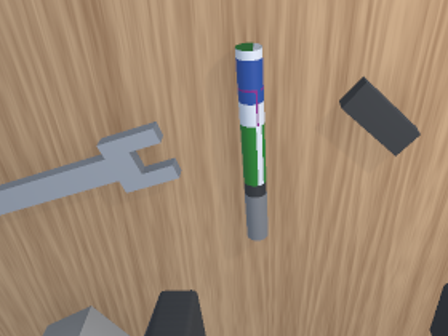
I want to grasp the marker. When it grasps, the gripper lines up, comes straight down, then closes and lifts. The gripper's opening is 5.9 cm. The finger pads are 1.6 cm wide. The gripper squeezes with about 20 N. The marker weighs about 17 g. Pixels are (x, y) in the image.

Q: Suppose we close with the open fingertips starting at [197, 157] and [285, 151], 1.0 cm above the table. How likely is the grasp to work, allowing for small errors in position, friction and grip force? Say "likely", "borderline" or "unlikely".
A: borderline
